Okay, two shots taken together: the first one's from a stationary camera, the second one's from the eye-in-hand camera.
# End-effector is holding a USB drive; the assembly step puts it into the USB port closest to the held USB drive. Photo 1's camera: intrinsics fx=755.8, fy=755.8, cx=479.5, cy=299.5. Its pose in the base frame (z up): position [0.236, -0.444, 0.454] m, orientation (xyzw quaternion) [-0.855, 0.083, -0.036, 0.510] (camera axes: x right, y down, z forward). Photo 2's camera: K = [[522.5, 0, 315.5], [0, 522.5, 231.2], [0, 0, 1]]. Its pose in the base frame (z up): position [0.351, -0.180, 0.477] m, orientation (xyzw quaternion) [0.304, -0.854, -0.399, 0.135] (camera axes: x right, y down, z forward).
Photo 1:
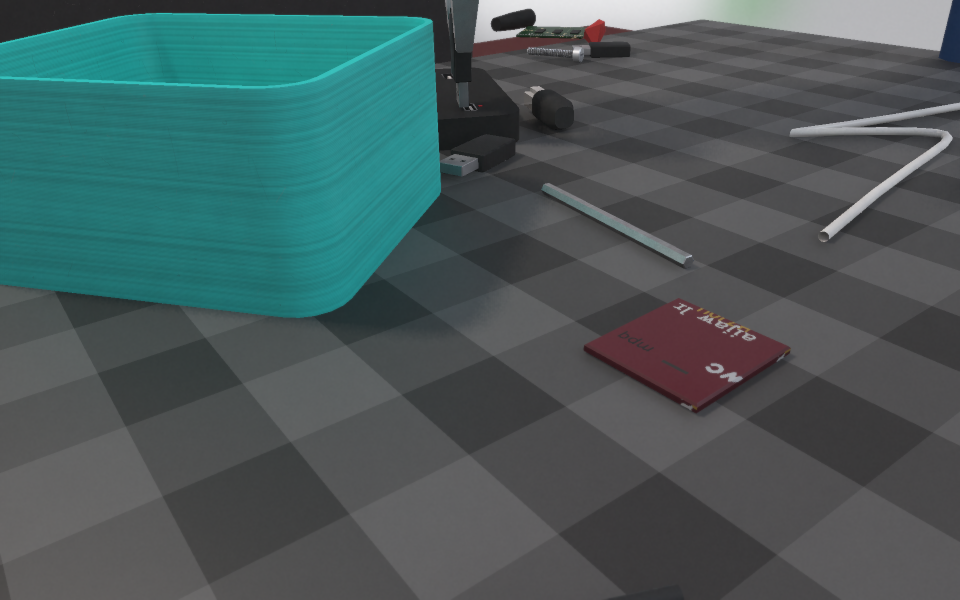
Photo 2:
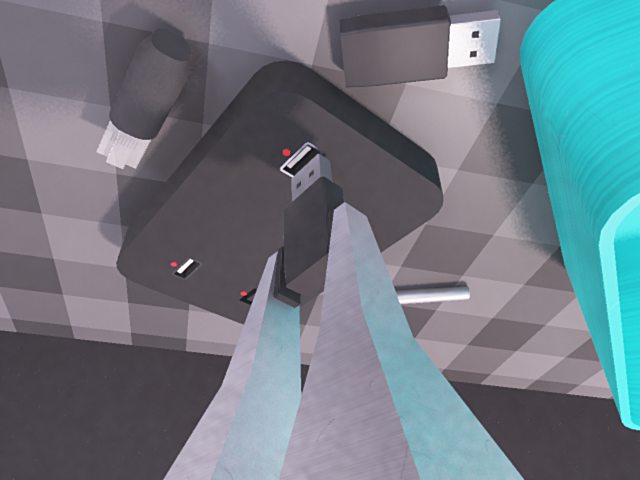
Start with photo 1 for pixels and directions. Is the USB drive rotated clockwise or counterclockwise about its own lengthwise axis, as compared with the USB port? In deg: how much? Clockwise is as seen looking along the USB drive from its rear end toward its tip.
clockwise, 3 deg
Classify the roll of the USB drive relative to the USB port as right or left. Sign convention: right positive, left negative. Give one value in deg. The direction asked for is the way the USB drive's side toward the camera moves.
-3
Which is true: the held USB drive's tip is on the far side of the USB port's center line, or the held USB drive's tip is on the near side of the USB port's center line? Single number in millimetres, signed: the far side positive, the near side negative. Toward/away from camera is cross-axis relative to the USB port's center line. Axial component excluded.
-1
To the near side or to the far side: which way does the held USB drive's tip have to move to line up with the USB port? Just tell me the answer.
far side
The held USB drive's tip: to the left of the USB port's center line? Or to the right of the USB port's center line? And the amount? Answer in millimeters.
left, 3 mm
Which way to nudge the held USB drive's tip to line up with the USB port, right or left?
right
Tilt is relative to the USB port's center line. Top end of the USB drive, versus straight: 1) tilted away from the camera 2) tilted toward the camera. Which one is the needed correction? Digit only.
1
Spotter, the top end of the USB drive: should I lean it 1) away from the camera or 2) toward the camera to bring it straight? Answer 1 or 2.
1
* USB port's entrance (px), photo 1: (469, 107)
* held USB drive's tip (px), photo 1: (462, 103)
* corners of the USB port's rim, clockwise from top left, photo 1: (462, 104), (472, 103), (476, 110), (466, 110)
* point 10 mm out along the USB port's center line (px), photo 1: (468, 85)
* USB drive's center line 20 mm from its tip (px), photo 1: (460, 59)
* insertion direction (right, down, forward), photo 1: [0.02, 0.88, 0.48]
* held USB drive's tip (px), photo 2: (310, 169)
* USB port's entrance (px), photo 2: (301, 160)
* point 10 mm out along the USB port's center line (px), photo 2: (300, 185)
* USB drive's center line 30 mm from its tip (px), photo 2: (316, 249)
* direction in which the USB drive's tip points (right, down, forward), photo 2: [-0.05, -0.73, 0.68]
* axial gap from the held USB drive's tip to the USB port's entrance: 2 mm
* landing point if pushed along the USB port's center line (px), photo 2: (310, 164)
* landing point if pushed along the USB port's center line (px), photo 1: (462, 107)
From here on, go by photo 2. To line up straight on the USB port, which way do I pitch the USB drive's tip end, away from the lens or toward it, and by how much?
Toward the lens, 3°
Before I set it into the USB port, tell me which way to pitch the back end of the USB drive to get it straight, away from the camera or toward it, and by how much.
Away from the camera by 3°
